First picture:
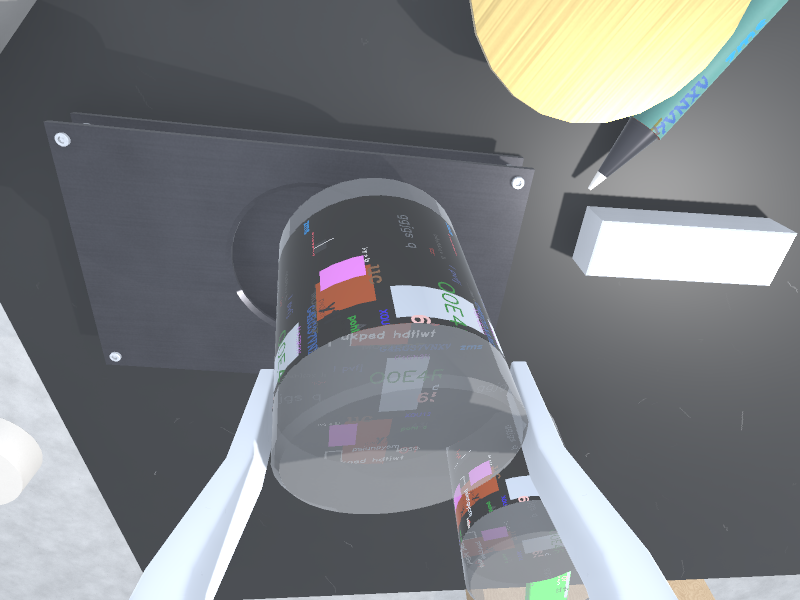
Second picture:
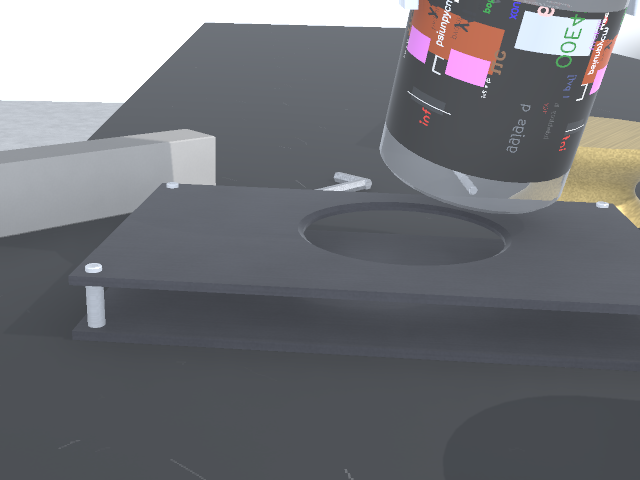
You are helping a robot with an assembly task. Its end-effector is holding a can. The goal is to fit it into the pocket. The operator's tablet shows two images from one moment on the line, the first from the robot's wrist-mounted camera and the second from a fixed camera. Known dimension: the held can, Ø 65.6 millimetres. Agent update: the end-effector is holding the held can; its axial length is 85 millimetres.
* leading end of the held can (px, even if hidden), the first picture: (368, 253)
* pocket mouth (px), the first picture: (313, 267)
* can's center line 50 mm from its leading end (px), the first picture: (386, 355)
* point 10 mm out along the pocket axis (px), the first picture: (310, 278)
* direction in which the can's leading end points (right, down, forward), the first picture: [-0.15, -0.69, 0.71]
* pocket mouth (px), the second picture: (403, 229)
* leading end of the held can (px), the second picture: (468, 170)
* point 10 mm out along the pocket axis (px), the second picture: (405, 201)
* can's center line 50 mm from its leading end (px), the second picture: (507, 33)
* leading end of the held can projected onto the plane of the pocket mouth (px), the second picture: (464, 219)
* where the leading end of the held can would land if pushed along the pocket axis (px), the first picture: (369, 234)
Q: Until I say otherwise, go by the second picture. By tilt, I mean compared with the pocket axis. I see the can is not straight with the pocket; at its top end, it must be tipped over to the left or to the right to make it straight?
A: It must be tipped to the left.
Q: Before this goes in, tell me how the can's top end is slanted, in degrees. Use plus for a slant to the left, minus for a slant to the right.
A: -10°
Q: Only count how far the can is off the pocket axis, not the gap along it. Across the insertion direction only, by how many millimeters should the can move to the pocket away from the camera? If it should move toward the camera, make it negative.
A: -19.1 mm
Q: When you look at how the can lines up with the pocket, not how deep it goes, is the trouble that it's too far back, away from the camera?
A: Yes
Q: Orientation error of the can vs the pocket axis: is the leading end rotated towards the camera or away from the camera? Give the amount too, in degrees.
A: away, 12°
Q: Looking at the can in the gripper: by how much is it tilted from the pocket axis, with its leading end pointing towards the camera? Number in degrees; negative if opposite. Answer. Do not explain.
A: -12
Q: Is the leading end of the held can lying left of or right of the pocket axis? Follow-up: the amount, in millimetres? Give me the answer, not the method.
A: right, 21.0 mm
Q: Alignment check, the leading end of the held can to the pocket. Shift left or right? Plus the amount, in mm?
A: left, 21.0 mm
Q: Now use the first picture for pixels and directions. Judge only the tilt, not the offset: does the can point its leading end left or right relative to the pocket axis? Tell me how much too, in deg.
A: left, 10°
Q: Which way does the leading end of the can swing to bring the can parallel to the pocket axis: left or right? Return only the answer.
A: right
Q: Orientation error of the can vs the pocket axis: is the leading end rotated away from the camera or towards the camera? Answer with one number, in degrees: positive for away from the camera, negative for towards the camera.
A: -12
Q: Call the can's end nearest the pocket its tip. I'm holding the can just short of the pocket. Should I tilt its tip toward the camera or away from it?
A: Away from the camera.
